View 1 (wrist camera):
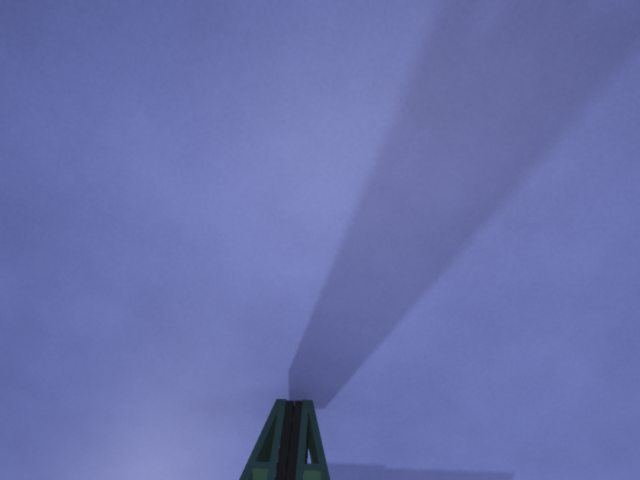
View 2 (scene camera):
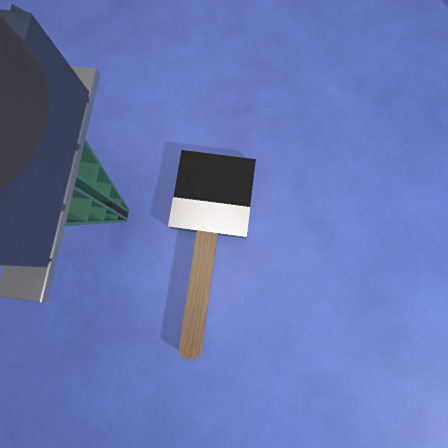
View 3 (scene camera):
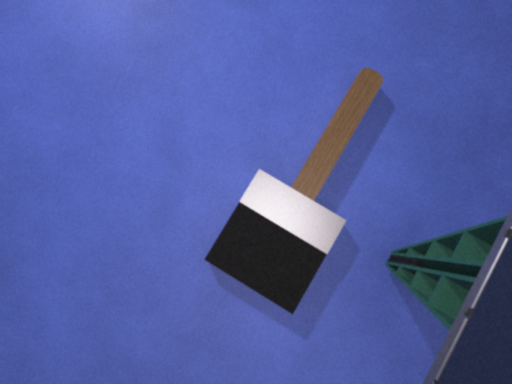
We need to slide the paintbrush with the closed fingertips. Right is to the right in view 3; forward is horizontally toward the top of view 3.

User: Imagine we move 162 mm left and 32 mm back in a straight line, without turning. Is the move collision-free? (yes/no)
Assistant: no
